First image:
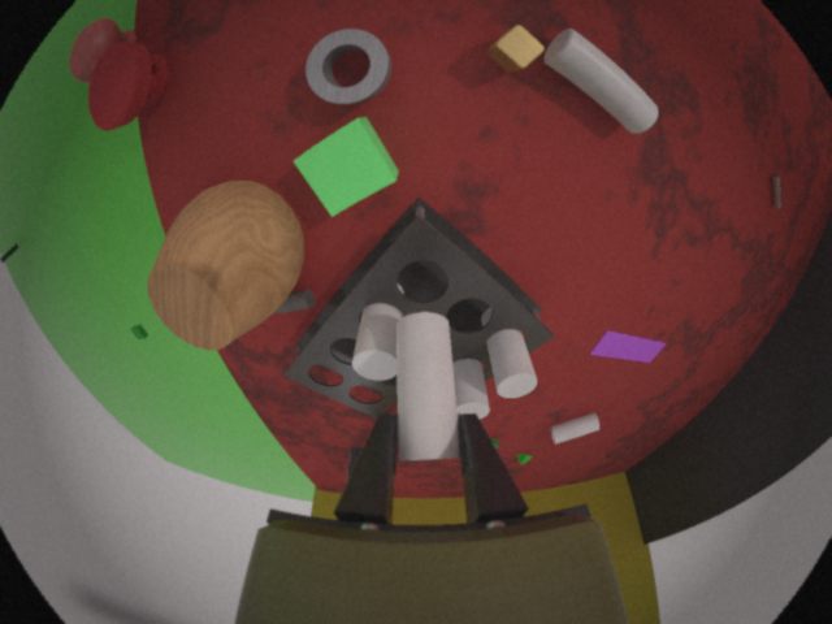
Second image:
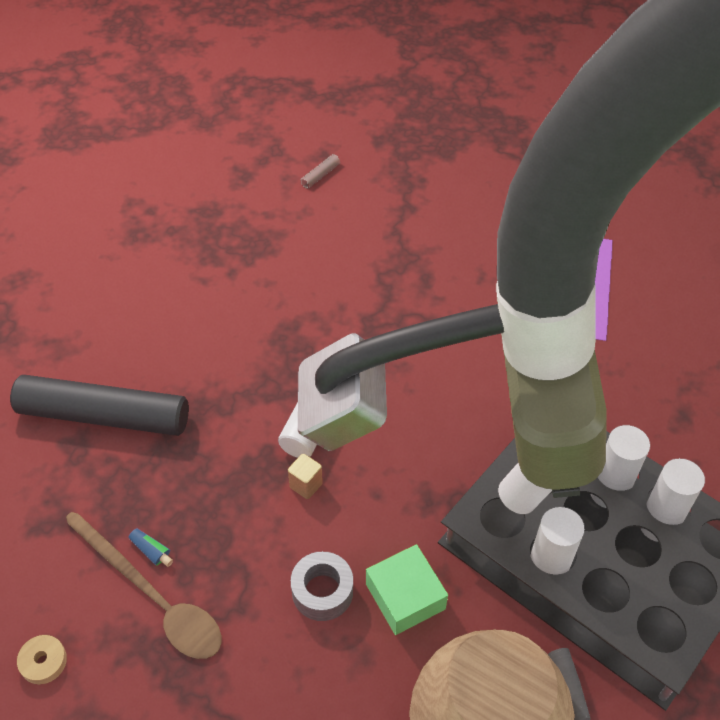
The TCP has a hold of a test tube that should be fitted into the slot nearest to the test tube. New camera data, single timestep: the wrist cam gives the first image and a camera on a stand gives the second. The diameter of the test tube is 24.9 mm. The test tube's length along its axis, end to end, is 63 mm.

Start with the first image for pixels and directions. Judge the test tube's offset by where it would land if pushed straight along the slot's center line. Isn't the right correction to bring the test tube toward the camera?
Yes
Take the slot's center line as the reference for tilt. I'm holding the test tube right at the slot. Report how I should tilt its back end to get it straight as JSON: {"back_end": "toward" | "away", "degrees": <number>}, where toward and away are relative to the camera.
{"back_end": "toward", "degrees": 20}
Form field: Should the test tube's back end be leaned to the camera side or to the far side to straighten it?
The back end should be leaned 20° to the camera side.
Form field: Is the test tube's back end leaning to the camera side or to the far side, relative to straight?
The back end leans 20° to the far side.
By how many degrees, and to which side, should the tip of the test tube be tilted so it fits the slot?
2° to the right
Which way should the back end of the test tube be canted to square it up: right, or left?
It should be canted left.
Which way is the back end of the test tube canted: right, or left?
It's canted right.
